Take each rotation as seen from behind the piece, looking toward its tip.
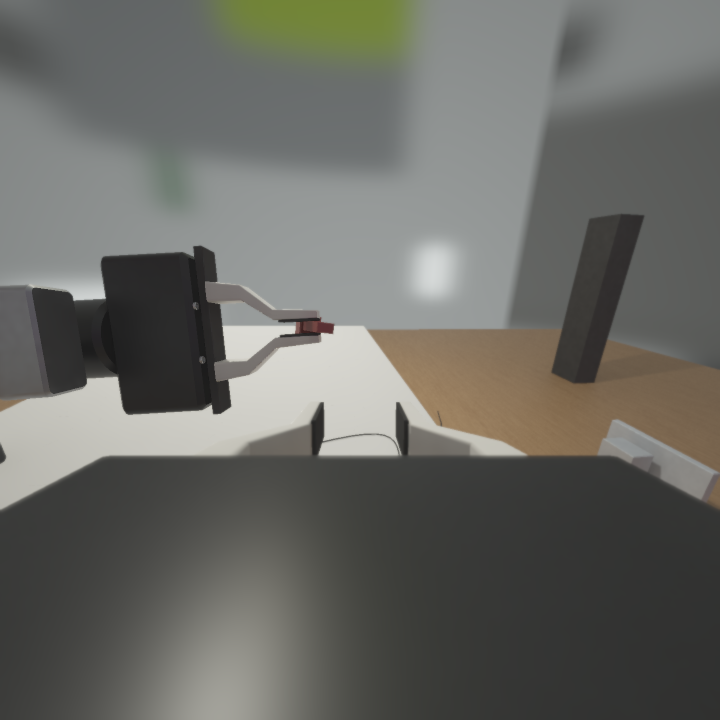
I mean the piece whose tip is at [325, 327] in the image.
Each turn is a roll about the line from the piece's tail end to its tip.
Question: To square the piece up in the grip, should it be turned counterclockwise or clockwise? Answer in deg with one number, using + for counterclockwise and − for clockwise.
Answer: -10
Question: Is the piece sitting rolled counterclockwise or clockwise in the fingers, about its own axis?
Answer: Counterclockwise
